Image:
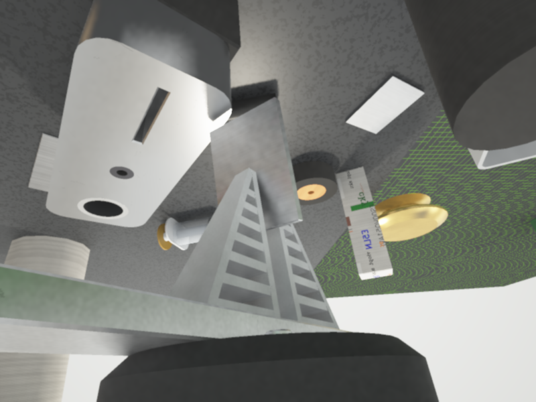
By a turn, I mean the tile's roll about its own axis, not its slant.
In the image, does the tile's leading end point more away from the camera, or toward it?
away

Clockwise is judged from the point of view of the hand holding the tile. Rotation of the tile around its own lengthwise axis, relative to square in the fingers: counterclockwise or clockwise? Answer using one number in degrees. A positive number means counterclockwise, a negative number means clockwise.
-4
